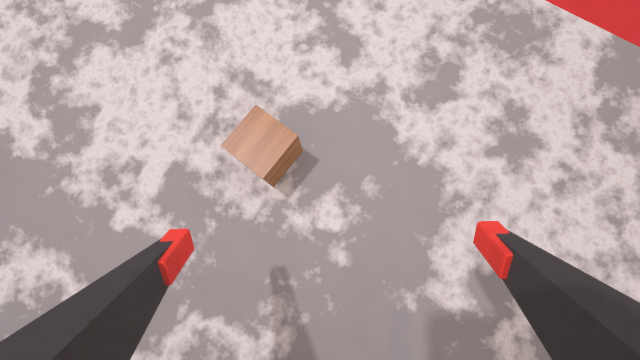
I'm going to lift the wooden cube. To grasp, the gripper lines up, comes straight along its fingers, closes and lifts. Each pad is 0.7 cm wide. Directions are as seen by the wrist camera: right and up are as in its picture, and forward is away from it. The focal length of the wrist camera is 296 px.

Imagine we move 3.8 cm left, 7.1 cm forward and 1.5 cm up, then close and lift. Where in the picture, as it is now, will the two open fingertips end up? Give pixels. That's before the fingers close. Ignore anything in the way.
(179, 191) and (350, 186)

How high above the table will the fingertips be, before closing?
0.8 cm

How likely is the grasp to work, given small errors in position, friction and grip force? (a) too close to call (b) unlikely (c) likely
b

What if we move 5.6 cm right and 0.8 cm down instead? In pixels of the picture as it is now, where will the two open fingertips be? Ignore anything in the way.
(339, 260) and (625, 254)

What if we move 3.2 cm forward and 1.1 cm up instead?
(220, 203) and (439, 197)

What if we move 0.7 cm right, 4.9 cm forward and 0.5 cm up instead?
(244, 211) and (439, 205)

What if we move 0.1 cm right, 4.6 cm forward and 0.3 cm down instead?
(230, 227) and (429, 222)

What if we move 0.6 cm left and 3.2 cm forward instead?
(208, 225) and (425, 220)

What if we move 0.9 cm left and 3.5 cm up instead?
(167, 145) and (448, 135)

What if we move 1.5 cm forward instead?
(207, 232) and (455, 226)

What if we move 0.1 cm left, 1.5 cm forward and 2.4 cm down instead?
(206, 288) and (453, 284)
